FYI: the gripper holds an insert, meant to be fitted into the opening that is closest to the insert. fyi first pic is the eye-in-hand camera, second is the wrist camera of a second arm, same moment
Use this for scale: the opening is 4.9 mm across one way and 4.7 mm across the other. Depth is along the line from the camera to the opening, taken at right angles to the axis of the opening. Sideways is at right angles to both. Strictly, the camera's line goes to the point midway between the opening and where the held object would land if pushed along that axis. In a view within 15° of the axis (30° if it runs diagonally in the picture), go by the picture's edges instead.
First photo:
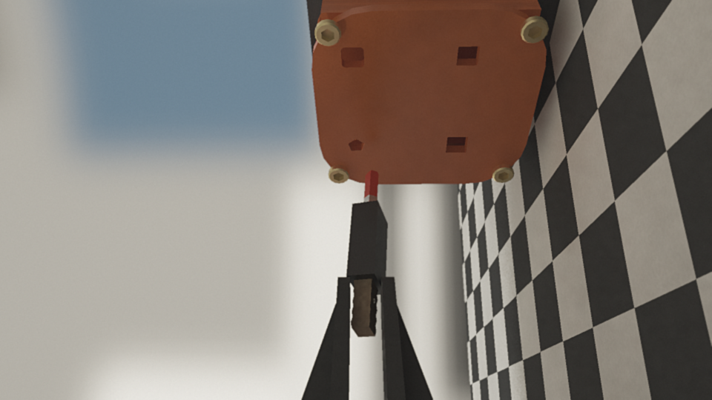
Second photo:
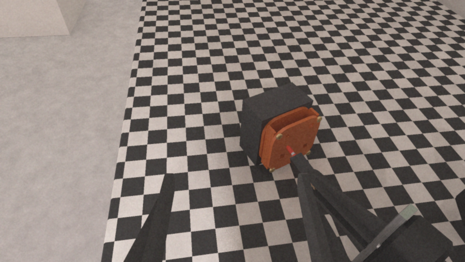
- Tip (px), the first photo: (372, 173)
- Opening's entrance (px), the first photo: (356, 145)
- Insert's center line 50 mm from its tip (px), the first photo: (363, 324)
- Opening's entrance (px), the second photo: (287, 136)
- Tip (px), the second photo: (287, 146)
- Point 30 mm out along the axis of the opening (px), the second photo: (306, 156)
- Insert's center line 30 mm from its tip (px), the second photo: (304, 168)
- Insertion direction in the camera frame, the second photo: [-0.50, -0.63, 0.59]
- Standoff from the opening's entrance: 7.8 mm
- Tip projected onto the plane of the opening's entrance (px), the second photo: (282, 141)
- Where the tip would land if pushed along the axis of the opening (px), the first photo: (372, 156)
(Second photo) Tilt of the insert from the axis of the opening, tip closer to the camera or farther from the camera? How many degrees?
Farther, 6.4°
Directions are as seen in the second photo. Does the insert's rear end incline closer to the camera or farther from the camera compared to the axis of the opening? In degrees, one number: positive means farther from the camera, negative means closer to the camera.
-6.4
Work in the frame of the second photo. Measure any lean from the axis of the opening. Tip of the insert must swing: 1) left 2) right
1
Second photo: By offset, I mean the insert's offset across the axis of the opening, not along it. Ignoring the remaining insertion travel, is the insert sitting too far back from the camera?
Yes.
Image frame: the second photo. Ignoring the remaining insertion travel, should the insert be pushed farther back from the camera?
No.
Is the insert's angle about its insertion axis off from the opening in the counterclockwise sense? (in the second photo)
Yes.
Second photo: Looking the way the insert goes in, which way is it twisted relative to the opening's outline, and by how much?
Counterclockwise, 13.9°
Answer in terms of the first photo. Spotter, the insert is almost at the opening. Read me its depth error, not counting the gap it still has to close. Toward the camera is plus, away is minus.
-4.3 mm
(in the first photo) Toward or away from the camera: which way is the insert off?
Away from the camera
